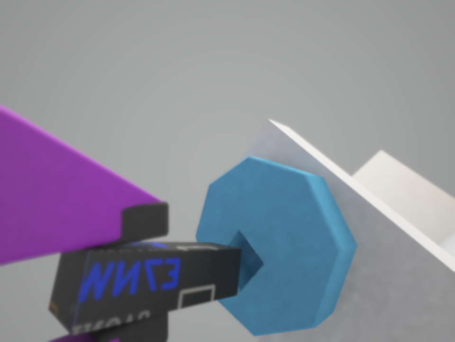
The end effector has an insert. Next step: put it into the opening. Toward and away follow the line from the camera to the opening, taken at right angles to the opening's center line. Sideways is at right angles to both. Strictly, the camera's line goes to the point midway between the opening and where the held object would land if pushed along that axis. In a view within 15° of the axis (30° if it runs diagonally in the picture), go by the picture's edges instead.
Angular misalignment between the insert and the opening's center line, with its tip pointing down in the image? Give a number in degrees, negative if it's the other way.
+5.8
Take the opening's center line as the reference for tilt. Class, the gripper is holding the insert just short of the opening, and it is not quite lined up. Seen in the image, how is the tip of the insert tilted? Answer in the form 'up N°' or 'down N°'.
down 5.8°
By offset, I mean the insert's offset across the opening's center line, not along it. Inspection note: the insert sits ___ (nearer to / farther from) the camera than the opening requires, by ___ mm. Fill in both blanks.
Nearer to, 0.8 mm
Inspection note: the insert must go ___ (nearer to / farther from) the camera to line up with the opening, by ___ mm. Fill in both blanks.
Farther from, 0.8 mm
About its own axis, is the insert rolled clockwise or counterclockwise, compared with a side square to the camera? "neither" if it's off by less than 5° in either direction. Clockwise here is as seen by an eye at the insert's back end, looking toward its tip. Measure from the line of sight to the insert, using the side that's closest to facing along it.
clockwise
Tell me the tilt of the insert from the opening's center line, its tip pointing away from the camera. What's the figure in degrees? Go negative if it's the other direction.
+4.8
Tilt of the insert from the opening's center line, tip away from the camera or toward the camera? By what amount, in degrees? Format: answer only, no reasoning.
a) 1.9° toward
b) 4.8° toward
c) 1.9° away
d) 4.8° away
d
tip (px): (223, 266)
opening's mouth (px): (239, 259)
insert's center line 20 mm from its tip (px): (166, 272)
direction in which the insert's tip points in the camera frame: [0.64, 0.21, 0.73]
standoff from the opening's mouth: 8.4 mm
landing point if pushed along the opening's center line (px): (241, 262)
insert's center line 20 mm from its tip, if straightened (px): (163, 282)
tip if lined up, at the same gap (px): (220, 264)
